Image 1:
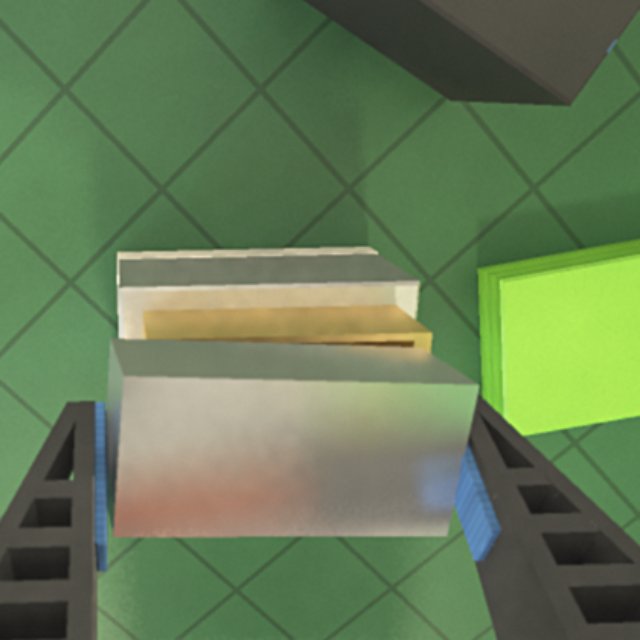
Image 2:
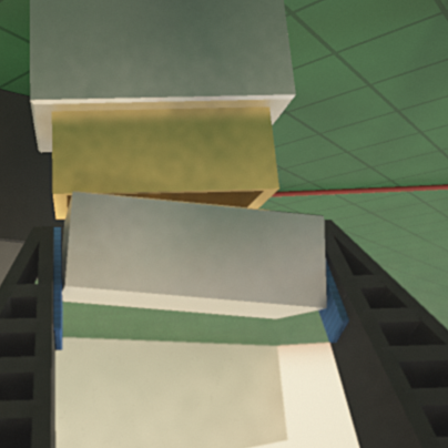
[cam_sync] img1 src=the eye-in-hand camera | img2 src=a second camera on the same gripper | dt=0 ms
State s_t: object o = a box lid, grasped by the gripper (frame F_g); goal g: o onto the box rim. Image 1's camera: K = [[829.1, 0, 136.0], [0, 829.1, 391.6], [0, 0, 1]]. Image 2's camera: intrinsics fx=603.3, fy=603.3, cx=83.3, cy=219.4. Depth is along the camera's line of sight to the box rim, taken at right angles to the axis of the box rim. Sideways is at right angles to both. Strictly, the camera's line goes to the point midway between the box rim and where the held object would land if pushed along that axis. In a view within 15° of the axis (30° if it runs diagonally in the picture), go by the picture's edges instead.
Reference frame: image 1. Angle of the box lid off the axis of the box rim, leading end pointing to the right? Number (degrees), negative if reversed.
-5.2
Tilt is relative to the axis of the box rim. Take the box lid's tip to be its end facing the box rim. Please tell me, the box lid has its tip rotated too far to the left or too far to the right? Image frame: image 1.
Too far to the left.
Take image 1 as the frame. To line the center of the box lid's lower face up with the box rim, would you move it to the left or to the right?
right
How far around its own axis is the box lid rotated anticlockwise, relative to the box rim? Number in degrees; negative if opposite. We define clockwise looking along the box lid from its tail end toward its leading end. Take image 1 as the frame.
-4.8
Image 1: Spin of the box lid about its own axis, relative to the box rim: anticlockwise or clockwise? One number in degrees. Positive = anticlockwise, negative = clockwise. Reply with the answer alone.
-4.8
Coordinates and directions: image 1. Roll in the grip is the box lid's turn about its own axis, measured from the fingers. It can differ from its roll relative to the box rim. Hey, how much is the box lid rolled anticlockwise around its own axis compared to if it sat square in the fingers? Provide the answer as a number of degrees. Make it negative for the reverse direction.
-4.8
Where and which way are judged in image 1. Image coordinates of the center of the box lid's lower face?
(260, 413)
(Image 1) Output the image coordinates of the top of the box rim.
(286, 394)
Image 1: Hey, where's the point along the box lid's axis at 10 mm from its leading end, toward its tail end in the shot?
(279, 439)
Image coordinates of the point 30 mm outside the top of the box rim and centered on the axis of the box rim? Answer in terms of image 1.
(335, 480)
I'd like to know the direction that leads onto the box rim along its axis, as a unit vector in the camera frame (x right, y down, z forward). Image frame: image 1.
[-0.03, -0.35, 0.94]
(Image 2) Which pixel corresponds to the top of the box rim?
(160, 204)
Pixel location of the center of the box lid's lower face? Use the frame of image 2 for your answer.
(184, 217)
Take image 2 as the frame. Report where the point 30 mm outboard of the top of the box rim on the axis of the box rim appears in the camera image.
(169, 353)
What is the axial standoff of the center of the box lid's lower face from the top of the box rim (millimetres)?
3 mm
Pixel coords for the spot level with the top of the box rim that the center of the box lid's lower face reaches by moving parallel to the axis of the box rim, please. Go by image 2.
(183, 201)
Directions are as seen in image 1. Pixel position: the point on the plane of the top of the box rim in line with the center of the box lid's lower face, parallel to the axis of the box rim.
(257, 405)
